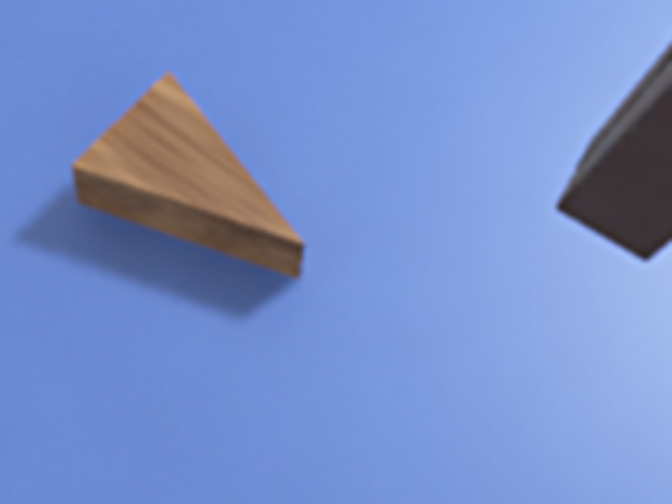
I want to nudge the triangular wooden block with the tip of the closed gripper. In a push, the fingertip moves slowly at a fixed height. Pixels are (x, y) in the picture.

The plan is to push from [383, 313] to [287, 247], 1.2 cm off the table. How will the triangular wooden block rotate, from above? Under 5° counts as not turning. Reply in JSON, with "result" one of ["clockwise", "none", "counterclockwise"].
{"result": "none"}

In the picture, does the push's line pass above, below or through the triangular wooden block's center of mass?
Through it

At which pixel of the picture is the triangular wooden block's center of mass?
[180, 177]
